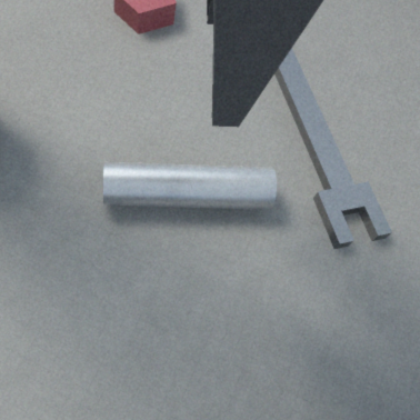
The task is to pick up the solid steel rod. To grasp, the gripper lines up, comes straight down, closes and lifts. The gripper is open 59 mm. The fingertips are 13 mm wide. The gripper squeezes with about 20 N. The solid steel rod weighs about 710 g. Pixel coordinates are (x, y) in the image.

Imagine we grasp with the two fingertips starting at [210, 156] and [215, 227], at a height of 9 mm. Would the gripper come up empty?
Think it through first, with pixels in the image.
Way in: clear.
The fingers overlap it by 22 mm from their tips.
Width at the pads: 31 mm
Once gripped, the pads press on it head-on.
Weight: about 710 g
Center of mass: [187, 186], 20 mm horizontally from the middle of where it's gripped
The pads can hold that.
Answer: No
